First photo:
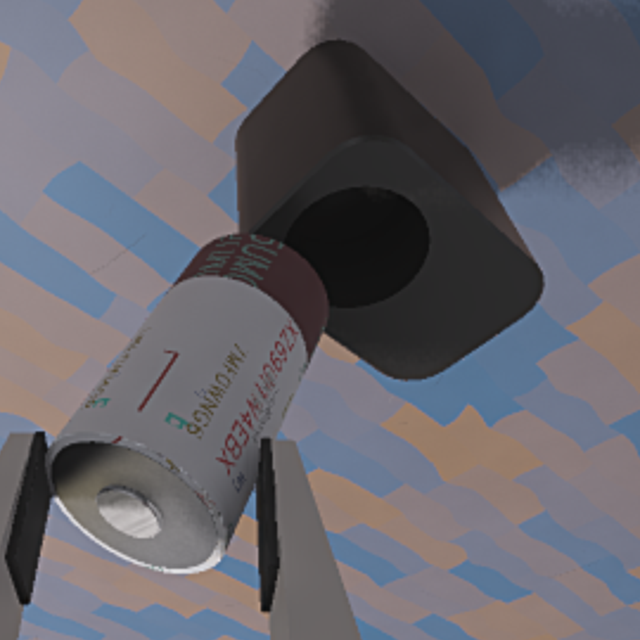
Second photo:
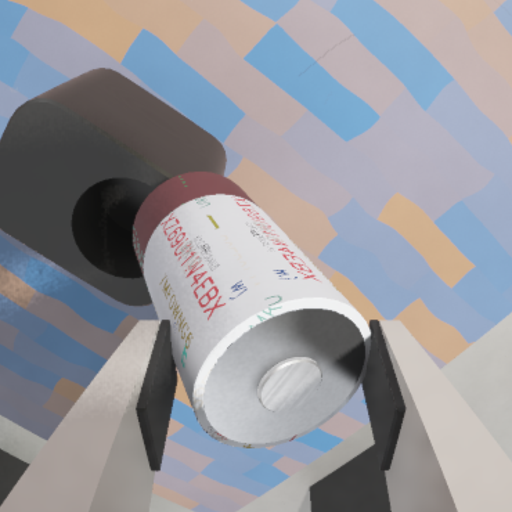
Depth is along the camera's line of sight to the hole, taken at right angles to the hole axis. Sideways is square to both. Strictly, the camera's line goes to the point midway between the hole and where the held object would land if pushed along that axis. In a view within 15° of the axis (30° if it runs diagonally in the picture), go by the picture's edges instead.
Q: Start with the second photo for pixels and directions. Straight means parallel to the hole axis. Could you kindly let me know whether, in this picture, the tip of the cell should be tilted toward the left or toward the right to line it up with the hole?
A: The tip should be tilted toward the right.
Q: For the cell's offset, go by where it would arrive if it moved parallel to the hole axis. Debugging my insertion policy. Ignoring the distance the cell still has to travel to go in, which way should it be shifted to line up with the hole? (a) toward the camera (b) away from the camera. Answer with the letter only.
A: b
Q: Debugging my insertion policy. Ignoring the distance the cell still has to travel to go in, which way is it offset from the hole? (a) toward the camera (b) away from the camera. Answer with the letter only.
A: a
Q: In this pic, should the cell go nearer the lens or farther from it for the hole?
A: Farther
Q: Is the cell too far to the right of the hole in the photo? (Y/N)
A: Y
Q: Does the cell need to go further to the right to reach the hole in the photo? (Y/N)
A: N
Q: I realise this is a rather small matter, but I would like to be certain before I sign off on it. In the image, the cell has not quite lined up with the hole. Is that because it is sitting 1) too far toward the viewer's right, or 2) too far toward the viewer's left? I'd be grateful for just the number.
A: 1
